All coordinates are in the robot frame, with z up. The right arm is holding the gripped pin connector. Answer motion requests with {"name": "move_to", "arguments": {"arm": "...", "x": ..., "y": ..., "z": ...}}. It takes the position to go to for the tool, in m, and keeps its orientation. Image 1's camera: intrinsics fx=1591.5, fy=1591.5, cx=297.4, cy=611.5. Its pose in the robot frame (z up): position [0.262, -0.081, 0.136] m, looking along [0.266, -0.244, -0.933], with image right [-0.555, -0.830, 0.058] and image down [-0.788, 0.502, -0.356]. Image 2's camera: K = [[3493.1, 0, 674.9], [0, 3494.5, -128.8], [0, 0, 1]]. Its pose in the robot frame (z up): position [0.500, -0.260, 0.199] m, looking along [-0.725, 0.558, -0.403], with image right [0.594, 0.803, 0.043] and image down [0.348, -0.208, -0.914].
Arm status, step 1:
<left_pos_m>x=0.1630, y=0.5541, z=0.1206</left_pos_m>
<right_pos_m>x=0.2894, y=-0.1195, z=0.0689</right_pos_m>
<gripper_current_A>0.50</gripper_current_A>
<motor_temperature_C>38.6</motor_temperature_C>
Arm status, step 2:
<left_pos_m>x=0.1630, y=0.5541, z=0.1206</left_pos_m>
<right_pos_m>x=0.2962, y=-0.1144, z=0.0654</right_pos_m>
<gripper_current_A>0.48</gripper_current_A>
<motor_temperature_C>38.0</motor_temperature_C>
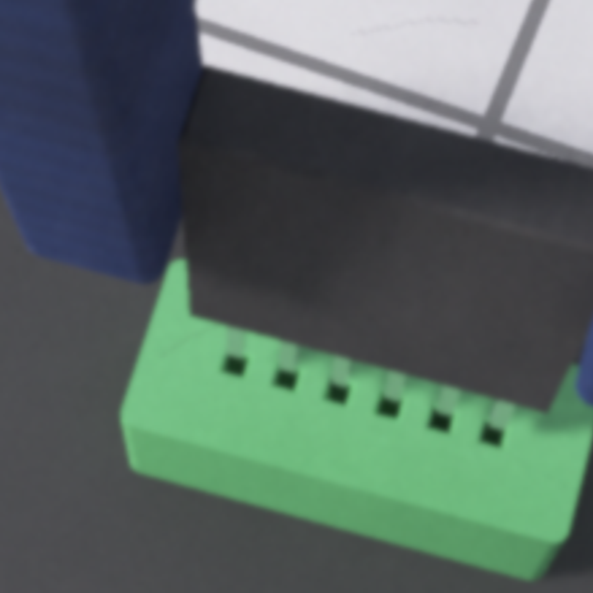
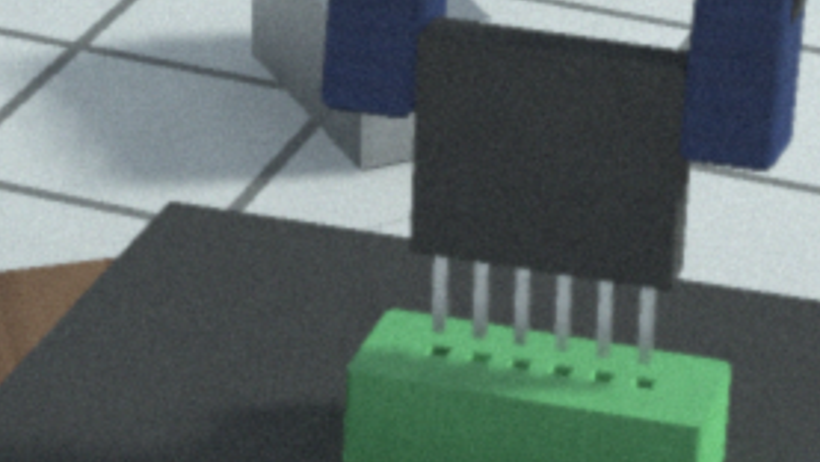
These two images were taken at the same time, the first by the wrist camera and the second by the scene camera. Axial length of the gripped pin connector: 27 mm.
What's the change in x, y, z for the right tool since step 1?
x=0.0068, y=0.0051, z=-0.0035

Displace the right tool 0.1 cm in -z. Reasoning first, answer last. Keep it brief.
Now at x=0.2962, y=-0.1144, z=0.0654
Move by x=0.0000, y=0.0000, z=-0.0010
x: 0.2962 + 0.0000 = 0.2962
y: -0.1144 + 0.0000 = -0.1144
z: 0.0654 - 0.0010 = 0.0644
Final answer: {"name": "move_to", "arguments": {"arm": "right", "x": 0.2962, "y": -0.1144, "z": 0.0644}}
